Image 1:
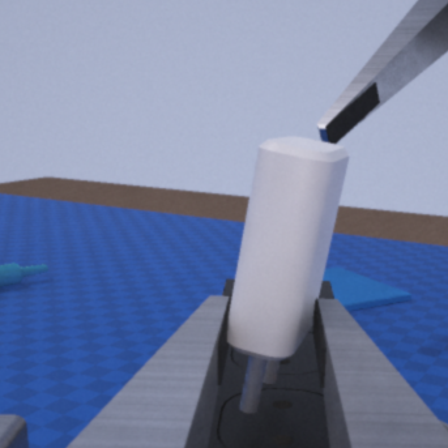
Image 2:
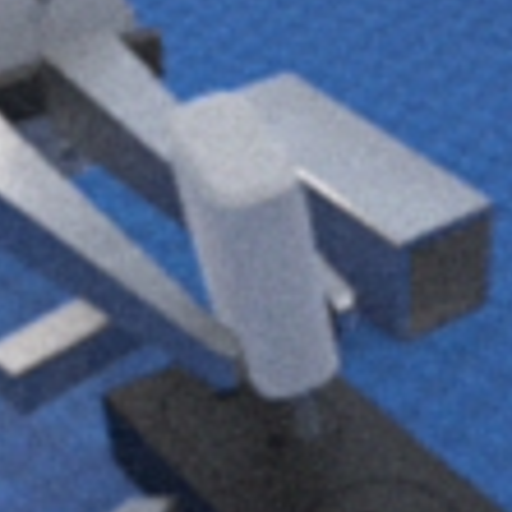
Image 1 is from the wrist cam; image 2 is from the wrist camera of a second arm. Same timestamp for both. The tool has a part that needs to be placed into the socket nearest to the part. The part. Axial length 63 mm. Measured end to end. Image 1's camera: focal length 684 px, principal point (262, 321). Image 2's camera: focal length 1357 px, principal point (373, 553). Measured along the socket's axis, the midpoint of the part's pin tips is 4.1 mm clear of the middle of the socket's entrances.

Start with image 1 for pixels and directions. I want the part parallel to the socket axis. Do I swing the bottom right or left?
Right
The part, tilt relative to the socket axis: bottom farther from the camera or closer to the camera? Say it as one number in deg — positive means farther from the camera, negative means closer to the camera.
+0.5
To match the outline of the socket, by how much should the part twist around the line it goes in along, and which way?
Anticlockwise, 13.6°.
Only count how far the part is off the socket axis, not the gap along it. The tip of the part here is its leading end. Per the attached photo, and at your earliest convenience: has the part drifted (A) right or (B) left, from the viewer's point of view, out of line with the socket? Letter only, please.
B
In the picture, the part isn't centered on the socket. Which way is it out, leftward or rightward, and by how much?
Leftward, 6.1 mm
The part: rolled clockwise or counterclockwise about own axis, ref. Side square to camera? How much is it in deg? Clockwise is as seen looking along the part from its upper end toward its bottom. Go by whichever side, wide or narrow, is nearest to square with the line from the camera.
10.5° clockwise
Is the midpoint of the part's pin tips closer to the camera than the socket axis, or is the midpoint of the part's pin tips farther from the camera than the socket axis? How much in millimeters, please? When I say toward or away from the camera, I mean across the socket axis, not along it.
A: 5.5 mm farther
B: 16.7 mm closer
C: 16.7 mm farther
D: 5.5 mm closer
A
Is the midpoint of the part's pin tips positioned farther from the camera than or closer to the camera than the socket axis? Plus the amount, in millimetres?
5.5 mm farther
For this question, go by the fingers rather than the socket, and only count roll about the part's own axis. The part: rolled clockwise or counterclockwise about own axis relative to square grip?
Clockwise
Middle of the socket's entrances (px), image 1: (282, 421)
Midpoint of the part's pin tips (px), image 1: (258, 395)
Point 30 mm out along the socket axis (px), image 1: (286, 305)
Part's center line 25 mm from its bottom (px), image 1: (276, 303)
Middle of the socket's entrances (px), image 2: (251, 417)
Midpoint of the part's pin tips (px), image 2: (290, 403)
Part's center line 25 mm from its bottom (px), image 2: (267, 310)
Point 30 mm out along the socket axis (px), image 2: (242, 296)
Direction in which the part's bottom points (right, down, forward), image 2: [0.13, 0.63, 0.77]
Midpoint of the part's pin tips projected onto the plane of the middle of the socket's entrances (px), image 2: (291, 419)
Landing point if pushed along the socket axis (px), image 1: (258, 410)
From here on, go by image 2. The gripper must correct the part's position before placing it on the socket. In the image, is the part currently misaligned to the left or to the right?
To the right
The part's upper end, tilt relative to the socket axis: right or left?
Left
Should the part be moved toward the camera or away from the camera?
away from the camera
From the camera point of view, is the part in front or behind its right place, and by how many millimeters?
In front, 1.4 mm
